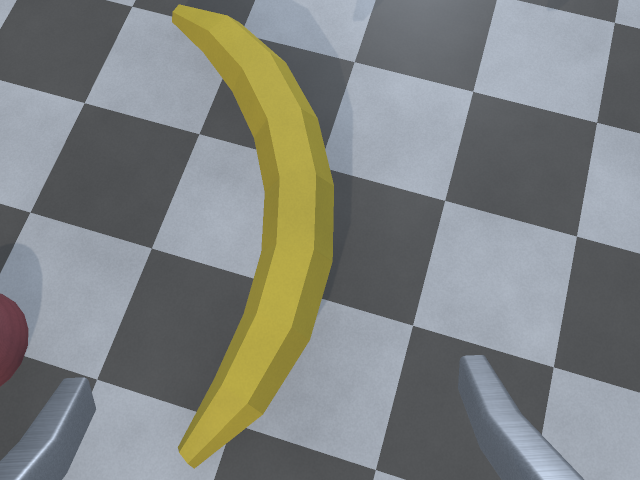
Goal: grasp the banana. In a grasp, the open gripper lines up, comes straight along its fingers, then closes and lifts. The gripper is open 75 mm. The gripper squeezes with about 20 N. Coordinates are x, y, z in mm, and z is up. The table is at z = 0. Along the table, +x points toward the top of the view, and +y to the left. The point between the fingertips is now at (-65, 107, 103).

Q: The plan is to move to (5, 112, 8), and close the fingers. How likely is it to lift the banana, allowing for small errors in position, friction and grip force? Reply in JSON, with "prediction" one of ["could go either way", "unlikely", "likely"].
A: {"prediction": "likely"}
